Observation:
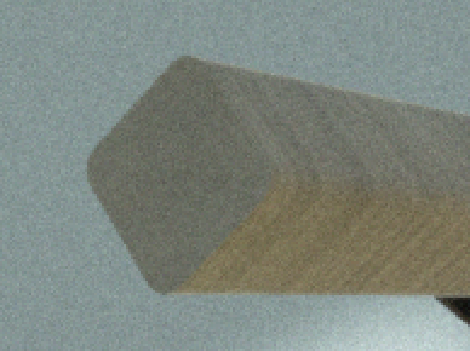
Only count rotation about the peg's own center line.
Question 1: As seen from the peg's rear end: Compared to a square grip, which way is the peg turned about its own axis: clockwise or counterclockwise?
clockwise

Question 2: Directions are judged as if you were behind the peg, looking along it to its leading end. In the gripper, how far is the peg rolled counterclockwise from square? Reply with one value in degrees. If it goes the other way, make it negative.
-4

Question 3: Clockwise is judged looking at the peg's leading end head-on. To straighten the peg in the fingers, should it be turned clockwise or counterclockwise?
clockwise

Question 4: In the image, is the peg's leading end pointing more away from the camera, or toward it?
toward
